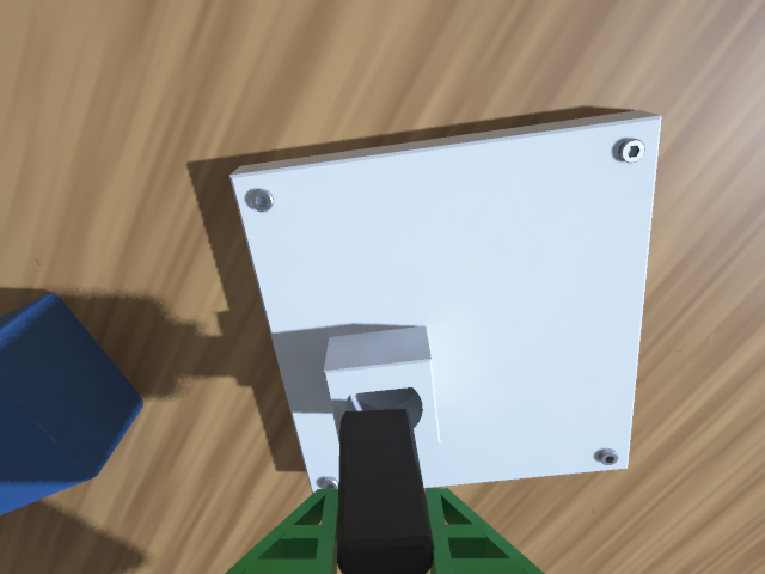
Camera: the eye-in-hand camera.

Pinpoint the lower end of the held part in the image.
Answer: (376, 424)

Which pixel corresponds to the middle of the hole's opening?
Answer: (384, 409)

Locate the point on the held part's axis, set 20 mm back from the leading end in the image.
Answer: (381, 501)

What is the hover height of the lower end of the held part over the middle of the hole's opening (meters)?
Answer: 0.002

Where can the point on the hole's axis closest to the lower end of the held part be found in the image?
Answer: (384, 415)

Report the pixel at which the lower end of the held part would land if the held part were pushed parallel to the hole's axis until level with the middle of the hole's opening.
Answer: (376, 418)

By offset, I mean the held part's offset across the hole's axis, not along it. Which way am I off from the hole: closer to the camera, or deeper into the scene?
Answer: Deeper into the scene.

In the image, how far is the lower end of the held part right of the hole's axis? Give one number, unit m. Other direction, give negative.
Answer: -0.002

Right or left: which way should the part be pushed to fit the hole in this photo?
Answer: It should be pushed to the right.

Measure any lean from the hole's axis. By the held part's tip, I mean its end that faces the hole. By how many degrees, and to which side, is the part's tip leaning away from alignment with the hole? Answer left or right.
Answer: 3 degrees, left

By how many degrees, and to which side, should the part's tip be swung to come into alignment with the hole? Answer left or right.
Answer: 3 degrees, right

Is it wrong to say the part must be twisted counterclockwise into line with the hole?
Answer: No

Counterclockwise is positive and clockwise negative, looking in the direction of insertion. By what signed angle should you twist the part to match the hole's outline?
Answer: +7°
